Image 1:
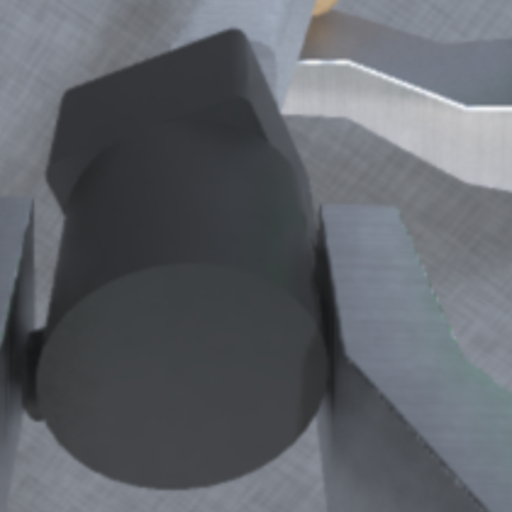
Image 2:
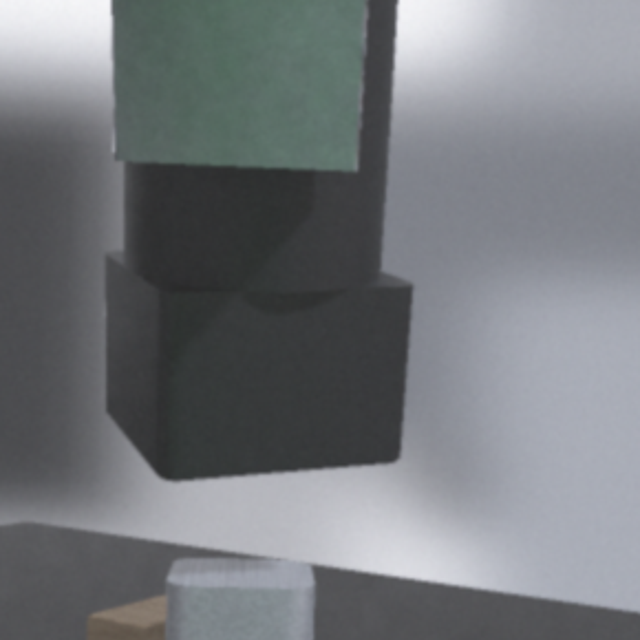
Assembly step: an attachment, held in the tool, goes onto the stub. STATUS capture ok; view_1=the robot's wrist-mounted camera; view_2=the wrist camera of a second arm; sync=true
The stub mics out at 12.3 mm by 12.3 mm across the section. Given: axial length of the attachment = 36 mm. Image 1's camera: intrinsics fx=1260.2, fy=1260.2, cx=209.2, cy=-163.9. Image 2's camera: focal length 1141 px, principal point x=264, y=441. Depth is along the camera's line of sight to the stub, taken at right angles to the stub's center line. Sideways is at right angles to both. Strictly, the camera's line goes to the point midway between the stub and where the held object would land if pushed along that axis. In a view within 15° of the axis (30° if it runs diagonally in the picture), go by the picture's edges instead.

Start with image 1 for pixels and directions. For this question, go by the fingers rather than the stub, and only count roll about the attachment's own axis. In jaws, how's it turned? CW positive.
-24°

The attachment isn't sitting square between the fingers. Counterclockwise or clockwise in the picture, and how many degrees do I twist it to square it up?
Clockwise, 24°

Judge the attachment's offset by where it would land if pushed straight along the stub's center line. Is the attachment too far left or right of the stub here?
left

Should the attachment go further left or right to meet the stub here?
right

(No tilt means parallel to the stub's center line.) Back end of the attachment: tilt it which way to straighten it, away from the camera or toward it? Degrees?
Away from the camera, 5°

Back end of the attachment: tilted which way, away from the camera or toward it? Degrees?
Toward the camera, 5°

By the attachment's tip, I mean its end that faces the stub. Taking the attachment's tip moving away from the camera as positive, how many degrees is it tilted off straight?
5°

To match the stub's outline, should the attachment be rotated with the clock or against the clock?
with

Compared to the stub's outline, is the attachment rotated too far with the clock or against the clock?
against

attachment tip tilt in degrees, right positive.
-11

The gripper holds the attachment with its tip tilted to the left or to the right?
The tip is tilted to the left.
